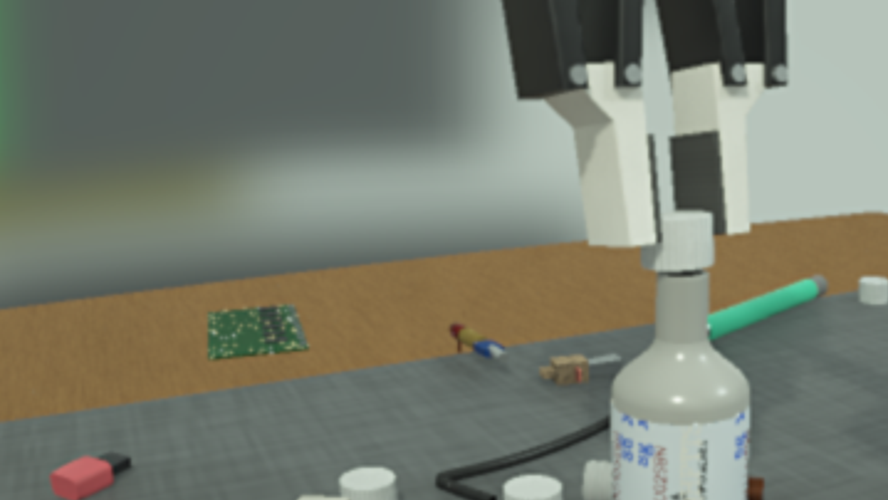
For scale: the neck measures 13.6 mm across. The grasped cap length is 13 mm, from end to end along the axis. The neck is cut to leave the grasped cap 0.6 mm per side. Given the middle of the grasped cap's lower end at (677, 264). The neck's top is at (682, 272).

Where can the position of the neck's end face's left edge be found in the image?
(656, 271)
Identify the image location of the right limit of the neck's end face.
(708, 272)
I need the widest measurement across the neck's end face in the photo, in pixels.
53
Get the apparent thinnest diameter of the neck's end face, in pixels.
11
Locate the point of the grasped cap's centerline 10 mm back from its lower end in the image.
(675, 226)
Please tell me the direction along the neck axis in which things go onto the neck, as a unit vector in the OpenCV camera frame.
[-0.01, 0.97, 0.24]
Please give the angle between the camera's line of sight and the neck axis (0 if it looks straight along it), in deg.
77
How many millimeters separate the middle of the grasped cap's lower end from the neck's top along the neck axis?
1.6 mm
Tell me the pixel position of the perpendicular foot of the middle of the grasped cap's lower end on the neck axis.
(682, 266)
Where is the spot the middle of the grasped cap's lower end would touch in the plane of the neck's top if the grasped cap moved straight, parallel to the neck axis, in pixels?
(677, 270)
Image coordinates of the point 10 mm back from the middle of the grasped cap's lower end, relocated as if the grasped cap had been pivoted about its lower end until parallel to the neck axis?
(678, 226)
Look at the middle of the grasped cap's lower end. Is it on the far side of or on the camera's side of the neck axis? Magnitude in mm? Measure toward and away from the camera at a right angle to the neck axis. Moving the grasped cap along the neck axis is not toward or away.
Hard to tell from this view: somewhere between 3.0 mm to the camera's side and 9.0 mm to the far side. I'd look again from closer, or from another side.
